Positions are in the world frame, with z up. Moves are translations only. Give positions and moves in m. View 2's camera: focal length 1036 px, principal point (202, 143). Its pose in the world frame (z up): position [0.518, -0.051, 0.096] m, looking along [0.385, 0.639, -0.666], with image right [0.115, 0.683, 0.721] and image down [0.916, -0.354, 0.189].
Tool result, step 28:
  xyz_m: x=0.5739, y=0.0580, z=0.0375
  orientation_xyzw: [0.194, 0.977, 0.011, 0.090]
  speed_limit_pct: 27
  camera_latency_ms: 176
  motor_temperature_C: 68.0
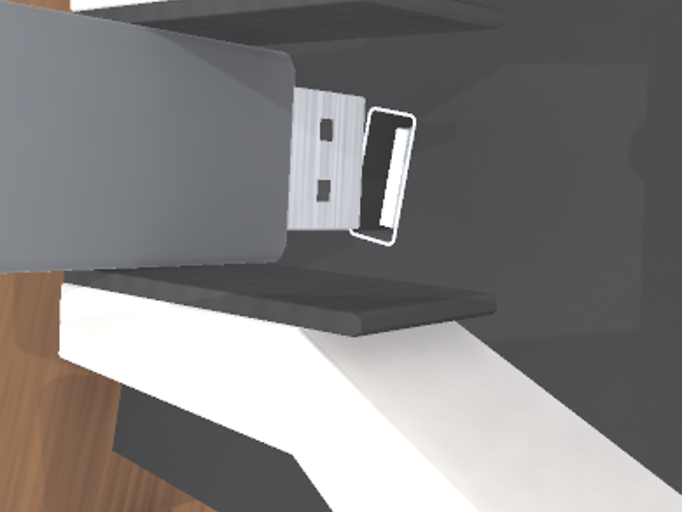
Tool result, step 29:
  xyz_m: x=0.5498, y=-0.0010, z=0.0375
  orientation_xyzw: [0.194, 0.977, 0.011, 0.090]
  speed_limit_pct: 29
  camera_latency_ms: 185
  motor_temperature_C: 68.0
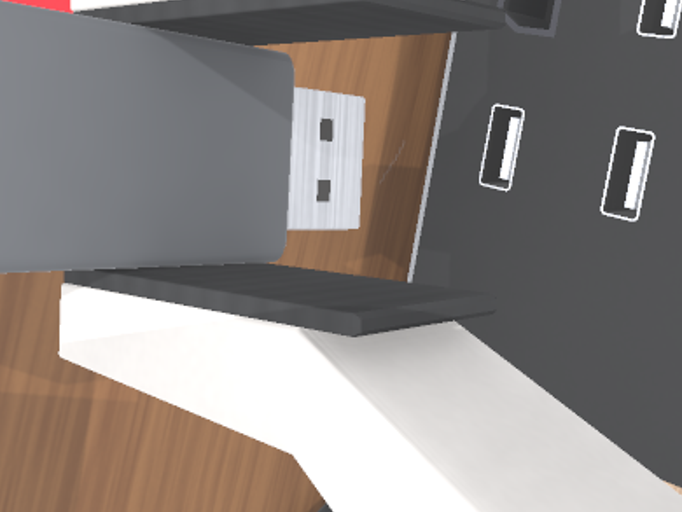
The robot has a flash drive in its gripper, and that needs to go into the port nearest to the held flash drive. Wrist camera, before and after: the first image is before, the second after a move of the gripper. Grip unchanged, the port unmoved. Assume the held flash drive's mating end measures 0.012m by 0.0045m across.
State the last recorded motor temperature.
68.0 C
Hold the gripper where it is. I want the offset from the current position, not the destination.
x=0.0000, y=0.0000, z=0.0000
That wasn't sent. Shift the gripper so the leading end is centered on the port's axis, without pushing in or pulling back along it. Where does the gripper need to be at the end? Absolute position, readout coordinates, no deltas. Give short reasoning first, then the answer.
Now at x=0.5498, y=-0.0010, z=0.0375
Move by x=0.0012, y=-0.0005, z=0.0000
x: 0.5498 + 0.0012 = 0.5510
y: -0.0010 - 0.0005 = -0.0015
z: 0.0375 + 0.0000 = 0.0375
=> x=0.5510, y=-0.0015, z=0.0375
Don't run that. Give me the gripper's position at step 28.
x=0.5739, y=0.0580, z=0.0375
